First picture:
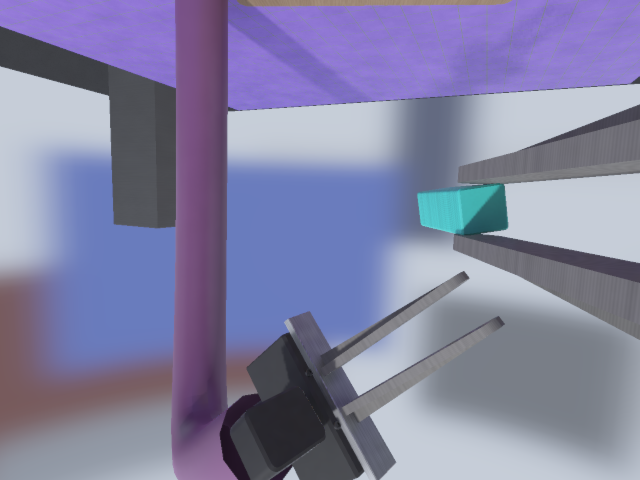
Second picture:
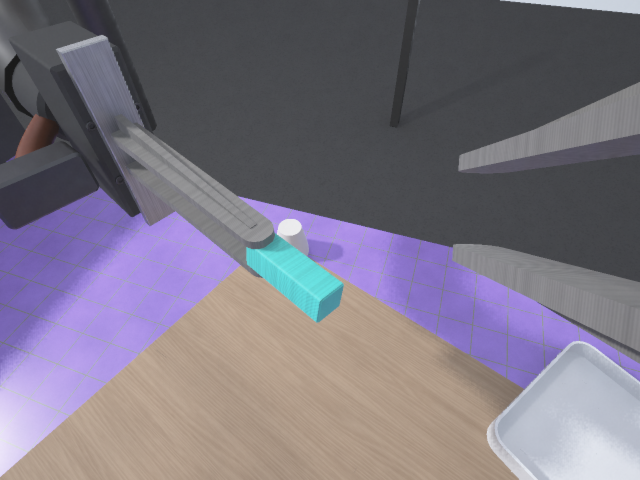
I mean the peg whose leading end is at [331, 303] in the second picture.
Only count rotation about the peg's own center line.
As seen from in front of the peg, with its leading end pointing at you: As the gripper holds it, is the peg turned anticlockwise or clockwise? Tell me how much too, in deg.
Clockwise, 10 deg
